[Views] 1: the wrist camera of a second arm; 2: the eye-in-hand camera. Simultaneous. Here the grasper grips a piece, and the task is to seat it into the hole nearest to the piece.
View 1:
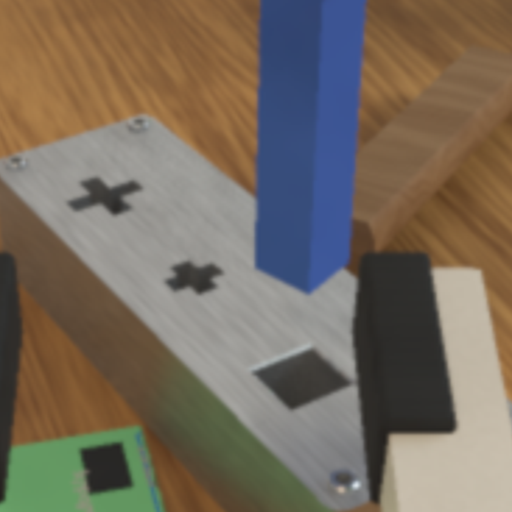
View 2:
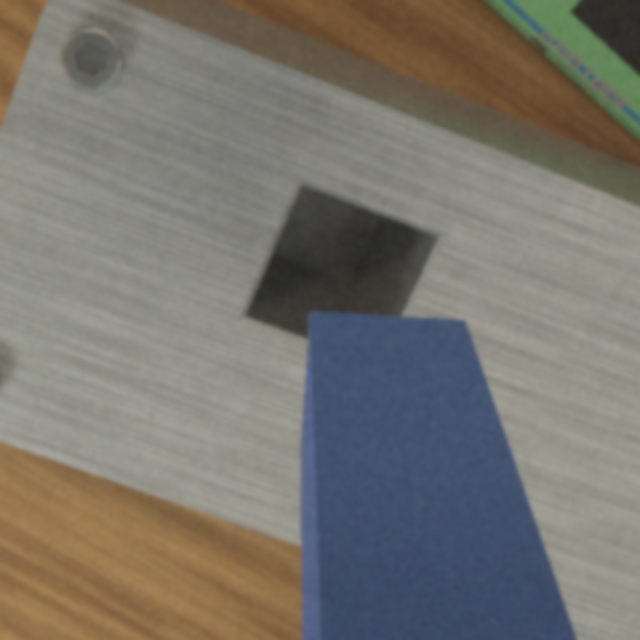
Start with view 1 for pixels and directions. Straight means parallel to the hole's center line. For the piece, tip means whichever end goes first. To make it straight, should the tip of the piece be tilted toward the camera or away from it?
The tip should be tilted 4° toward the camera.
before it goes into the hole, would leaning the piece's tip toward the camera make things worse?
no
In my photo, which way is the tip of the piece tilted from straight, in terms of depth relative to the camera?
Away from the camera
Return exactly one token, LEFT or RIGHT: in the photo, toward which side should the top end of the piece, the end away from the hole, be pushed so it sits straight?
LEFT
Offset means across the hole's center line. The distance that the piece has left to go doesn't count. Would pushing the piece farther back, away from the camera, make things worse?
Yes
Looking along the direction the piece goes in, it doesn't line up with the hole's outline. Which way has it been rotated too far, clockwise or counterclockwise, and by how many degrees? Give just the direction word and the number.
counterclockwise 19
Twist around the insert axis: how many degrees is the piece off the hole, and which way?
19°, counterclockwise
